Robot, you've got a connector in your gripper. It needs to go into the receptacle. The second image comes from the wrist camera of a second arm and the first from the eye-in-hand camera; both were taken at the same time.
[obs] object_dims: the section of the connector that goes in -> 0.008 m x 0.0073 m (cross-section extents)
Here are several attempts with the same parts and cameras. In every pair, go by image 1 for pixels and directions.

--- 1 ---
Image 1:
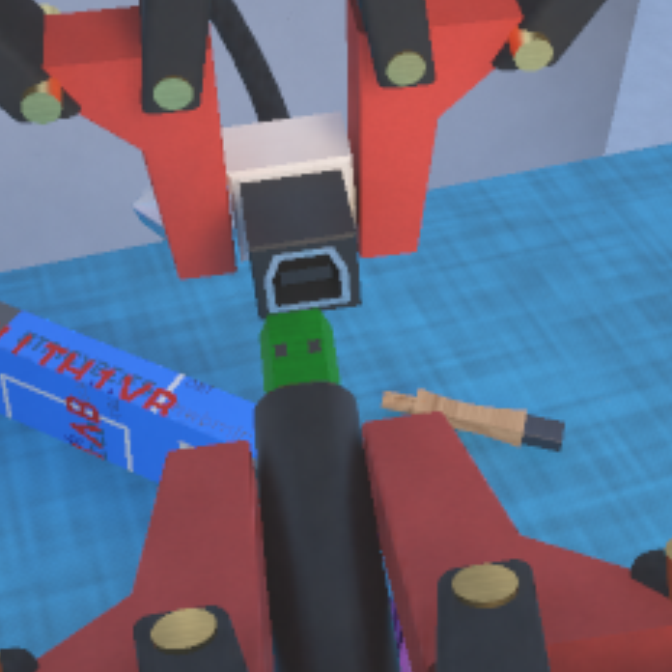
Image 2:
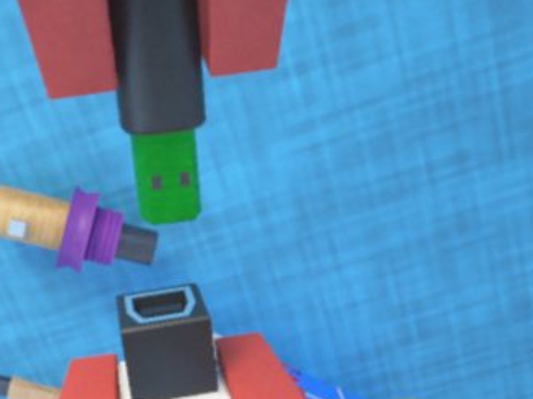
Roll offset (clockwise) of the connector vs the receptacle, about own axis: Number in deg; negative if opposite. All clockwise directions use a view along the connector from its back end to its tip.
0

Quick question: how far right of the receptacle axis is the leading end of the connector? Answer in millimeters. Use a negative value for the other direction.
-2.3

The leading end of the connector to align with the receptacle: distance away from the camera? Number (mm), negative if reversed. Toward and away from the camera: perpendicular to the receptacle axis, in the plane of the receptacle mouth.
8.4

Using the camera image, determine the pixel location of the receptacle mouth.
(306, 279)

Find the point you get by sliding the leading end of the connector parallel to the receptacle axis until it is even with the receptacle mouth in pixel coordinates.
(280, 232)

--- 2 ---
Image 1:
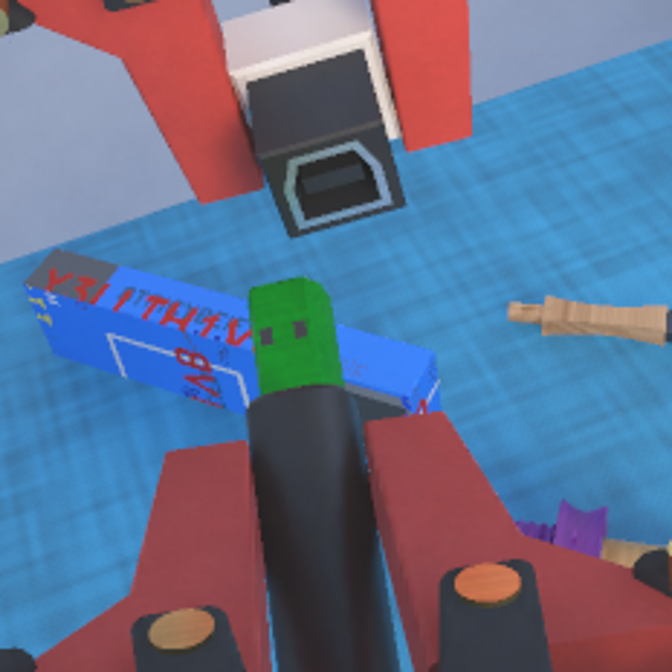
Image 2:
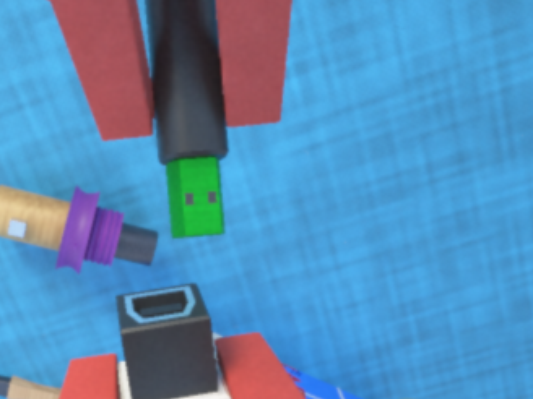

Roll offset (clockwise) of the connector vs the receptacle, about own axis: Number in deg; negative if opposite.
-2

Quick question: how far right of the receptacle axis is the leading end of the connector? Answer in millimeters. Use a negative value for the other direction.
-7.1

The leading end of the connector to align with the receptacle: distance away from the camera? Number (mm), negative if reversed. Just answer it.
-6.6

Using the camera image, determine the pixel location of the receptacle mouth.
(334, 184)

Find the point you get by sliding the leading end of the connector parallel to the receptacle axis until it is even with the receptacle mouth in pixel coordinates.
(277, 240)
